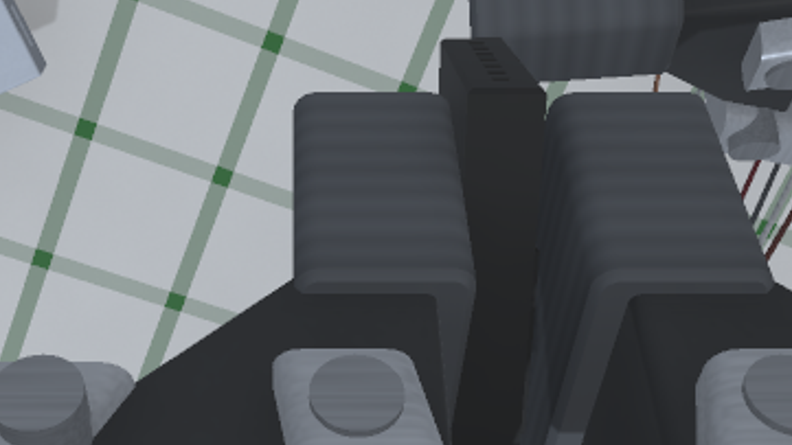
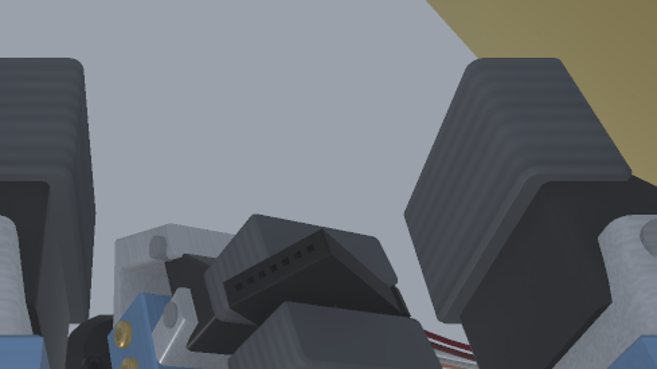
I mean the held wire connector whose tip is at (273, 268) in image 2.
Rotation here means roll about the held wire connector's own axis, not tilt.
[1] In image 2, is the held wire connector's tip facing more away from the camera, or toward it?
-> Toward
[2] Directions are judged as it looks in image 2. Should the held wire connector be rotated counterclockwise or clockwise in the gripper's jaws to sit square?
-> Counterclockwise
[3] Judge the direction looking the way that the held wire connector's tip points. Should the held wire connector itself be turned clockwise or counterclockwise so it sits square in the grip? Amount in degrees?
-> Clockwise, 2°
